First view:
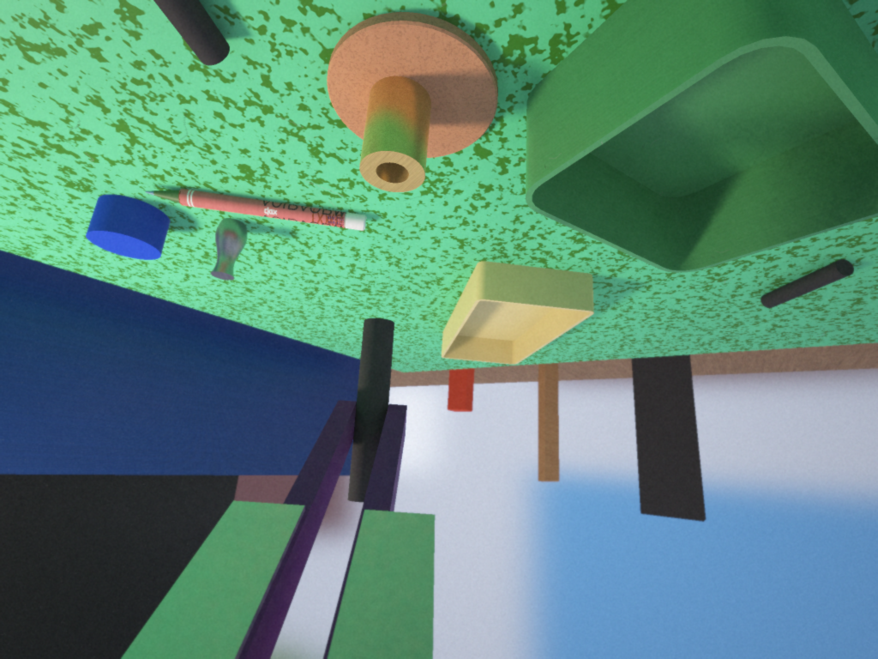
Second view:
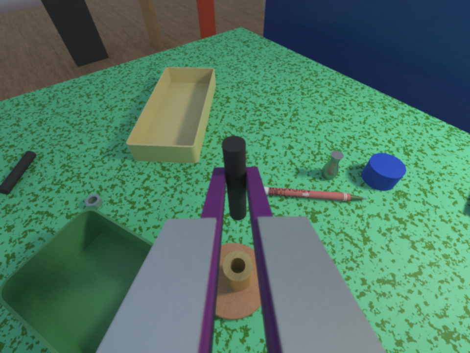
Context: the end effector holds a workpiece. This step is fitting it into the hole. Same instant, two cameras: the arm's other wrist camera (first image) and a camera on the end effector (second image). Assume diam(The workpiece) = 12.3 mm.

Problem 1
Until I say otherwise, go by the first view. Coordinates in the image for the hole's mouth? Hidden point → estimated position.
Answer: (392, 173)
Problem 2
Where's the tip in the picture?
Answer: (379, 322)
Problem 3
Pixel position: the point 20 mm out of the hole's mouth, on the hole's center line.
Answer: (387, 217)
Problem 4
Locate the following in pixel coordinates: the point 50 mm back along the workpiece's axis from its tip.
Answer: (368, 451)
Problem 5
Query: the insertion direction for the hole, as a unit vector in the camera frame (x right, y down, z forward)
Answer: [0.07, -0.96, 0.28]
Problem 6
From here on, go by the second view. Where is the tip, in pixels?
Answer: (238, 213)
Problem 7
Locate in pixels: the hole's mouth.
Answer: (237, 265)
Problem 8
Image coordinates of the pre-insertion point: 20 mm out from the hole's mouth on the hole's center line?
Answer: (237, 257)
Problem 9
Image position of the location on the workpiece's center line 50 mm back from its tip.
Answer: (235, 166)
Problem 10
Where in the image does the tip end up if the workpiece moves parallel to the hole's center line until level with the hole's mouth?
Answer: (238, 244)
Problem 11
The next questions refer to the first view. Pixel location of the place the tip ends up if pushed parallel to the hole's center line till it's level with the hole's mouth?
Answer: (392, 199)
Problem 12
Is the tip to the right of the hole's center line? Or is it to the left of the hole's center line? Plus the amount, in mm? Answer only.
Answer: Right, 1.4 mm
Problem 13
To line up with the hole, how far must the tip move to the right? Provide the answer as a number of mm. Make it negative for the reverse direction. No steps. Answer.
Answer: -1.4
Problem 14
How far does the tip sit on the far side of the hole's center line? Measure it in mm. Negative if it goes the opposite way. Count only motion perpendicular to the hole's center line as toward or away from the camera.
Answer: 18.9
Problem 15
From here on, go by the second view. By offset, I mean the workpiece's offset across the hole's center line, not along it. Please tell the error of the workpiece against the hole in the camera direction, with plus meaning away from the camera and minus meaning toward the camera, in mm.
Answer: +18.9 mm
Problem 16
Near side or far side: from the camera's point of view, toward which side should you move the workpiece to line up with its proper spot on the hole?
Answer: Near side
